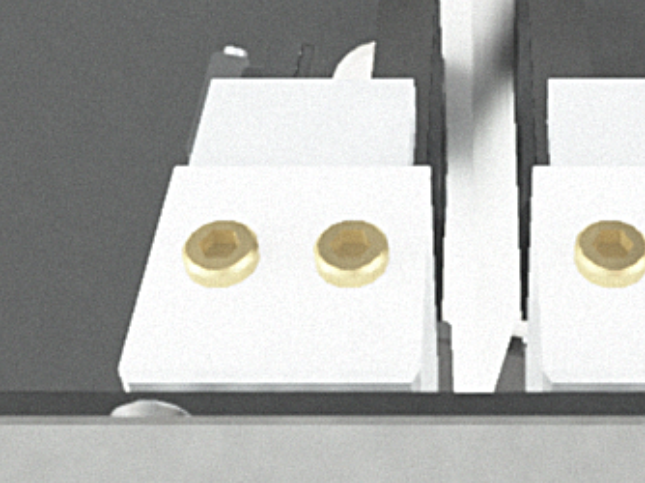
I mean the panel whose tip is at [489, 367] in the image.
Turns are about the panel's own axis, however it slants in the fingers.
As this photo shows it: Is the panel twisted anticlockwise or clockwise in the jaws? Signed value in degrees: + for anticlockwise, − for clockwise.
-16
